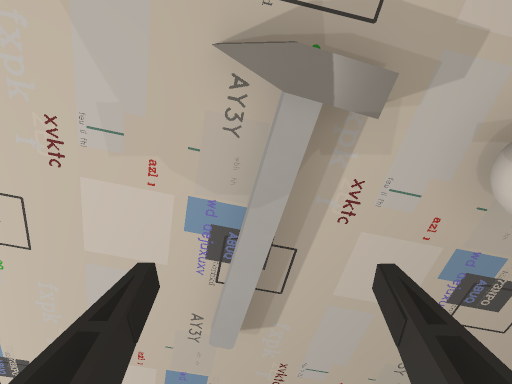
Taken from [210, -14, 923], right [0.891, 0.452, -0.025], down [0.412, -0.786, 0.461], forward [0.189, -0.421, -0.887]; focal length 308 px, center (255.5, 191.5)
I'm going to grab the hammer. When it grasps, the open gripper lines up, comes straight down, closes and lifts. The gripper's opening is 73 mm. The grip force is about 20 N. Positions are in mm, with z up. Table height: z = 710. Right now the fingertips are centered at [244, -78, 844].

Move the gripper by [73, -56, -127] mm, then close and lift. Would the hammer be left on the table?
Yes.
